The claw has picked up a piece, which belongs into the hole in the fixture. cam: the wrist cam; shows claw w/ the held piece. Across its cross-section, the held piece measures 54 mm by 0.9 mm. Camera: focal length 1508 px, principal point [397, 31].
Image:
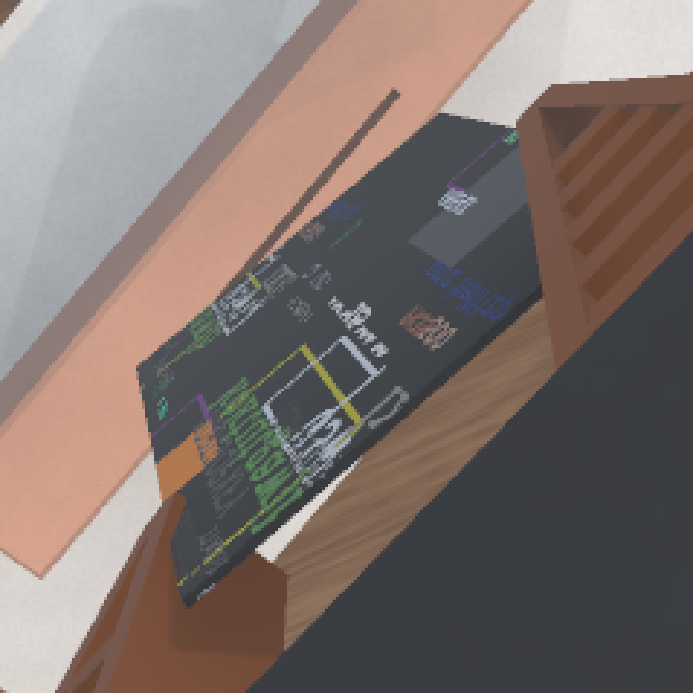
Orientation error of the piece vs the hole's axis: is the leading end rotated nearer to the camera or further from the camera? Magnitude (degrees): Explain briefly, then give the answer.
Leading end at [293, 238]
50 mm back along its center line: [361, 302]
If it were straight, that would be at [308, 368]
The difference has a component of 57.9 px nearer to the camera
At about 9.14 px/mm, that's 57.9 / 9.14 = 6.3 mm
Its rear end leans asin(6.3 / 50) = 7° that way, so its leading end points further from the camera
So: 7 degrees further
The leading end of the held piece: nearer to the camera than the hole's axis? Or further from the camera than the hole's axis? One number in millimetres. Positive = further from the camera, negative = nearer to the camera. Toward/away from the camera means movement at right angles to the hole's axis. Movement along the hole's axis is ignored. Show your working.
Leading end at [293, 238], hole at [276, 234]
Gap along the axis ≈ 11.2 mm
Pushed straight in, it lands at [290, 217]
Its miss has a component of 14.7 px nearer to the camera
Scale that way ≈ 6.7 px/mm
Offset = 14.7 / 6.7 = 2.2 mm
So: -2.2
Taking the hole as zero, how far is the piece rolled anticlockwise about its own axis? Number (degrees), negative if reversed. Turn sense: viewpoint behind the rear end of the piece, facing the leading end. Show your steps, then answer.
Across its leading end, its midline runs from [146, 362] to [434, 120]
Matched to the hole, that would run from [174, 389] to [407, 93]
So it's rolled about 12° clockwise
So: -12
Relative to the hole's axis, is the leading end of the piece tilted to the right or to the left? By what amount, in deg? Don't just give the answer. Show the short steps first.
Leading end at [293, 238]
50 mm back along its center line: [361, 302]
If it were straight, that would be at [308, 368]
The difference has a component of 59.1 px to the right
At about 9.53 px/mm, that's 59.1 / 9.53 = 6.2 mm
Its rear end leans asin(6.2 / 50) = 7° that way, so its leading end points to the left
So: 7 degrees left
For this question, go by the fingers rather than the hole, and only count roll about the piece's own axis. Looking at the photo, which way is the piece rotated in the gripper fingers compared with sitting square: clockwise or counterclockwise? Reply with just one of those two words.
clockwise
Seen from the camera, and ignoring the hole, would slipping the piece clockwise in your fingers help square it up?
No
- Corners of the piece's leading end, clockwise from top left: [144, 359], [432, 118], [436, 123], [148, 364]
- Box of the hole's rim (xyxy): [156, 91, 397, 374]
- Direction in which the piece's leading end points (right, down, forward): [-0.21, 0.00, 0.98]
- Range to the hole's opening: 22.1 cm
